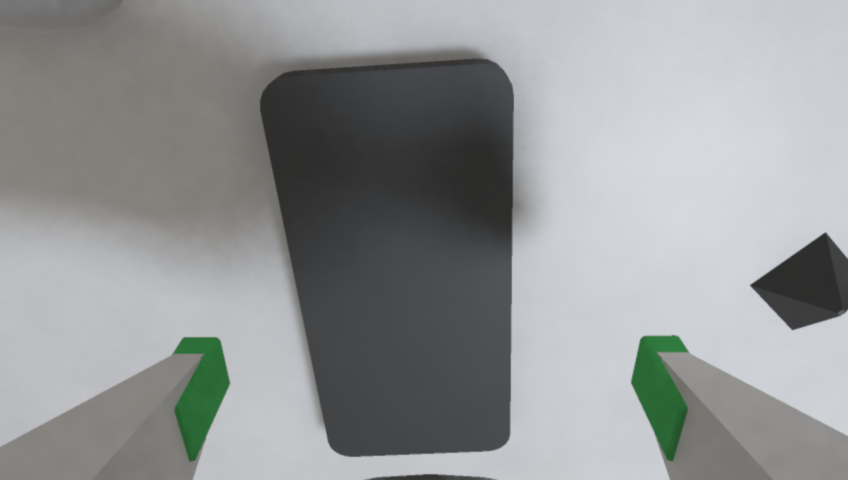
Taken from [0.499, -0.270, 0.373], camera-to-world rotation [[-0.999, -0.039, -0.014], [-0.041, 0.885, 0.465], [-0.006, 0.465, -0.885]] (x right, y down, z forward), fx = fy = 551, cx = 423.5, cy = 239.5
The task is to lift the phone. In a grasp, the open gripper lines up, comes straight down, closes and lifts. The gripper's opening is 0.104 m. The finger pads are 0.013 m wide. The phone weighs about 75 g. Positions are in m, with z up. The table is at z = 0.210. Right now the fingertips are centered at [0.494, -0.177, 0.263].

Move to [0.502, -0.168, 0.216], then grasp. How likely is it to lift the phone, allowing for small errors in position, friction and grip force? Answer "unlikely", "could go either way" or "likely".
could go either way

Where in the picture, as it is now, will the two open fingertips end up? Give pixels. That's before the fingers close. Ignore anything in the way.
[251, 292] and [558, 290]

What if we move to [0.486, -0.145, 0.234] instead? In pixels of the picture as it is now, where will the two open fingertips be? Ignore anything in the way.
[293, 380] and [608, 379]

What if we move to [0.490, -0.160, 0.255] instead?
[258, 390] and [625, 389]
